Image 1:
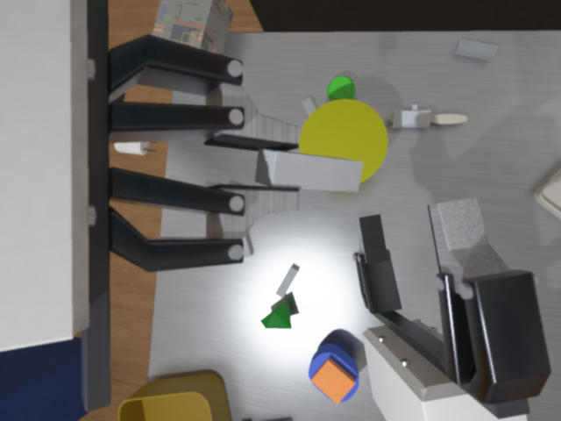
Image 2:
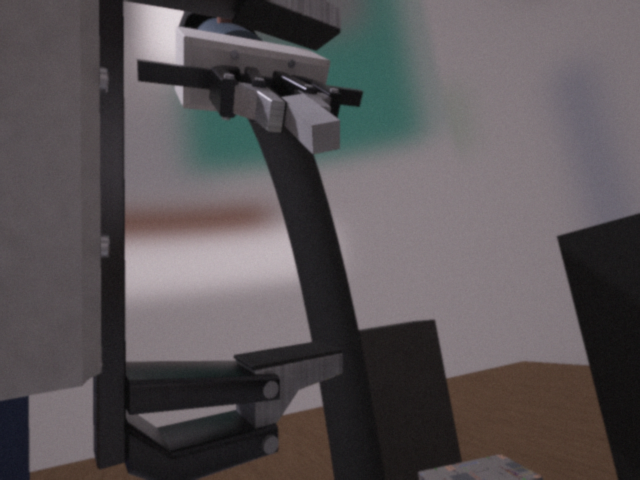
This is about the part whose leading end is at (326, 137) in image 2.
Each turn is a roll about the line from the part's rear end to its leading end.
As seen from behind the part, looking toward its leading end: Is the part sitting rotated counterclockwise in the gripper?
no
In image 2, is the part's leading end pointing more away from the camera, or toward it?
toward
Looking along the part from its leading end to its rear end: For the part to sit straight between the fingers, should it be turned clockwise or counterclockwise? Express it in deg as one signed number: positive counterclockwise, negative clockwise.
-14
